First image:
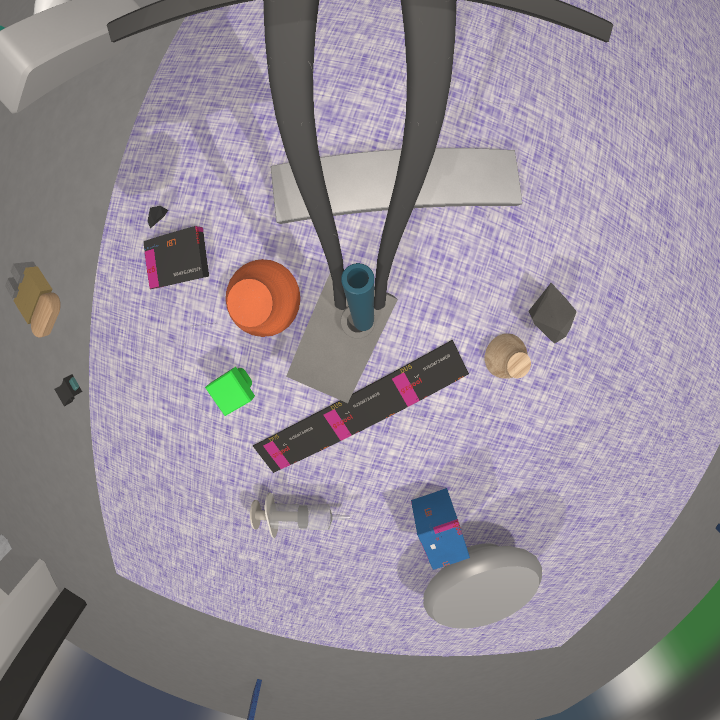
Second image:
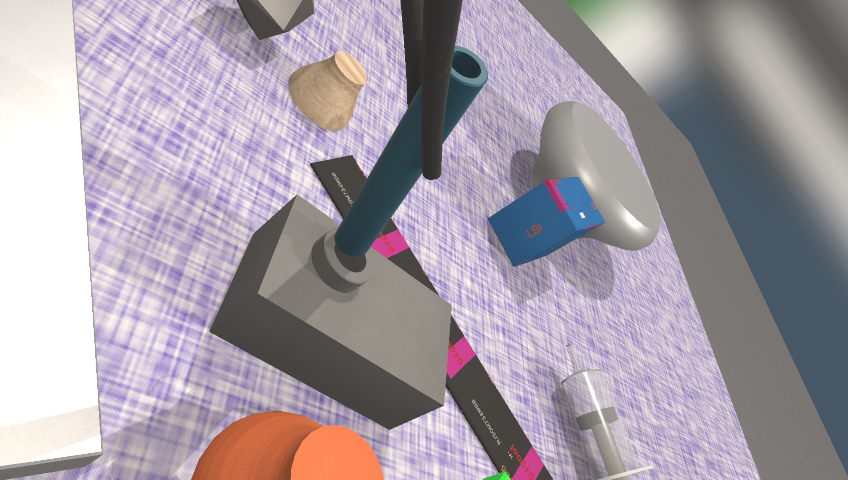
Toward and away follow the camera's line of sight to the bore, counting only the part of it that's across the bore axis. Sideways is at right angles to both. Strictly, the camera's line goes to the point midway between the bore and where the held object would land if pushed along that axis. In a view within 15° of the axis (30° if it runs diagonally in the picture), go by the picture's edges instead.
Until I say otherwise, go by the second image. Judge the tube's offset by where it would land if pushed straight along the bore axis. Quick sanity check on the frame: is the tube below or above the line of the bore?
Above

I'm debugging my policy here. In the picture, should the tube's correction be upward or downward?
Downward

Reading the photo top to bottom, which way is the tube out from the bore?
Toward the top

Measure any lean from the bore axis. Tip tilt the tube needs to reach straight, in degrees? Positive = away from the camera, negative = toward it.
-17°

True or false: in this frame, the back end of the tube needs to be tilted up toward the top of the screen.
False

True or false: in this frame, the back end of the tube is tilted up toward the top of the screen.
True
